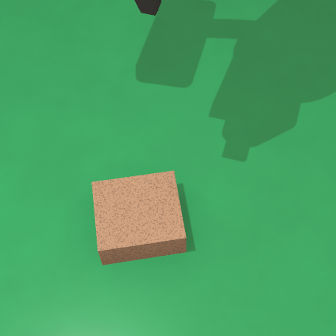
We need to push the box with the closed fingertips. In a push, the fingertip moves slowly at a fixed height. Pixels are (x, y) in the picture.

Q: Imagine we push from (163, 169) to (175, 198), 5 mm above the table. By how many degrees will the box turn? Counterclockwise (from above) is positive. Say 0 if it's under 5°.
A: -28
